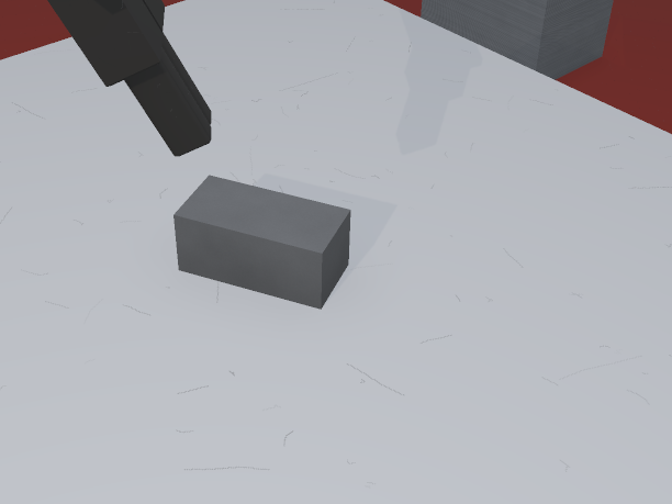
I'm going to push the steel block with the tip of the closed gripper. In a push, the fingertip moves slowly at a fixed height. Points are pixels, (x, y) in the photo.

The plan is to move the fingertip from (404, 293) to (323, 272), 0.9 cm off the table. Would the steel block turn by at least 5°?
No.
